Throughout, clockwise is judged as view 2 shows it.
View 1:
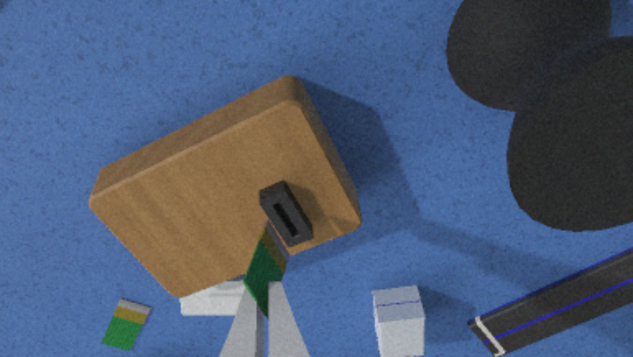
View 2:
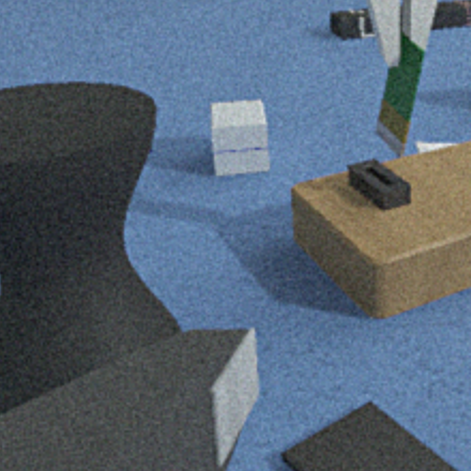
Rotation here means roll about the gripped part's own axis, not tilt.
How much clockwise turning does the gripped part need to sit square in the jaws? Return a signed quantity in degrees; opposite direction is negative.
+19
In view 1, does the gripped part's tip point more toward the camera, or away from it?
away
